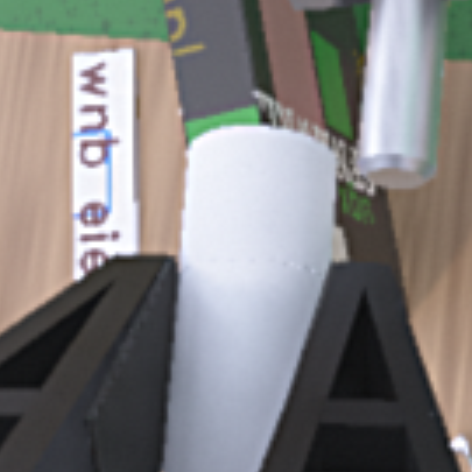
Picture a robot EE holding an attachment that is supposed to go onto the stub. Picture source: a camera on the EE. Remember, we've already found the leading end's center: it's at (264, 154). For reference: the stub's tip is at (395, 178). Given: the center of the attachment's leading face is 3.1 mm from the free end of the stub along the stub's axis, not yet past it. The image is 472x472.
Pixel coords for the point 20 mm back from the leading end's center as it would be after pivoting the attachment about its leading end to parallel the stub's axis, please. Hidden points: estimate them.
(241, 347)

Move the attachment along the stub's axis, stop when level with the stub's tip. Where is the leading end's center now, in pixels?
(267, 126)

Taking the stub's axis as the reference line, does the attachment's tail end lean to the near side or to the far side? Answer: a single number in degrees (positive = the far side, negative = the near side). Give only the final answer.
-1.5

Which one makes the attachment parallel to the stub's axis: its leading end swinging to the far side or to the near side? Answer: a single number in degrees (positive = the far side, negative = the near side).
-1.5

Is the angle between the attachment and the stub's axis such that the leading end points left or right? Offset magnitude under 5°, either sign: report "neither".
neither

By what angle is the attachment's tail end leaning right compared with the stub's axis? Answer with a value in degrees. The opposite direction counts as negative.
2.5

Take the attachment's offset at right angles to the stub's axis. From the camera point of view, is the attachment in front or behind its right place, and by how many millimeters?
In front, 10 mm

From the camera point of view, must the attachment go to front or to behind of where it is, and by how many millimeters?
To behind, 10 mm

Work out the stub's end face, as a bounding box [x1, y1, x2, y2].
[366, 167, 424, 189]

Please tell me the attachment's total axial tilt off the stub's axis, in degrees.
2.9
